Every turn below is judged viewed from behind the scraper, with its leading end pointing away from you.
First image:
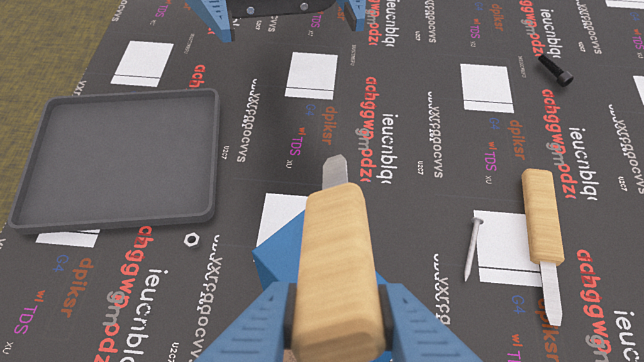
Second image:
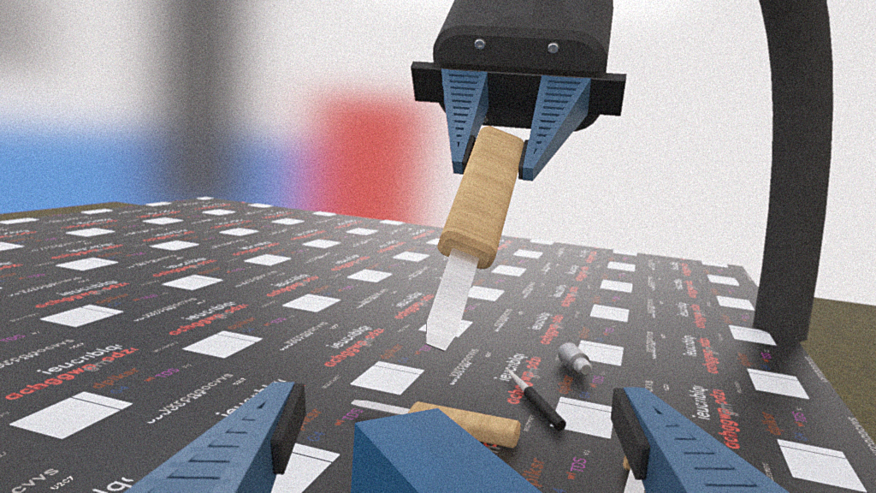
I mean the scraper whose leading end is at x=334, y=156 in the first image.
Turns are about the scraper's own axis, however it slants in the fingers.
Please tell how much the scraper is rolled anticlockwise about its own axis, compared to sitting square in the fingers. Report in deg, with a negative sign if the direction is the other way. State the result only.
20

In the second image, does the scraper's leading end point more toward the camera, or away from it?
toward

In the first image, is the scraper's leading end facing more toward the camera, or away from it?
away

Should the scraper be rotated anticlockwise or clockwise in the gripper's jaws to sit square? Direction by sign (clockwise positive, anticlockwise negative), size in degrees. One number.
20
